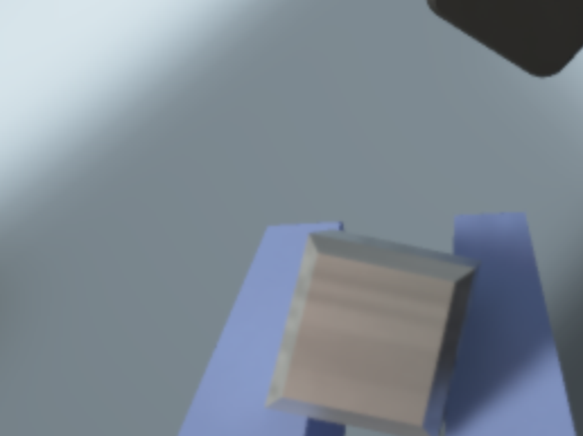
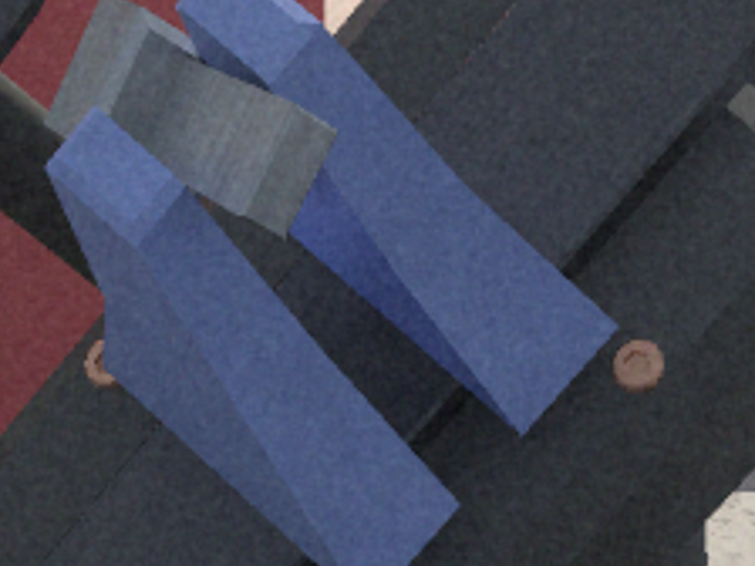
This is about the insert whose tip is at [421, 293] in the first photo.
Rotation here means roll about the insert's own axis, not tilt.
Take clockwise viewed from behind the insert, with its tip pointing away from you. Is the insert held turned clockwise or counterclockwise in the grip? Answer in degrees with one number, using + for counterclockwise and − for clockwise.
-15
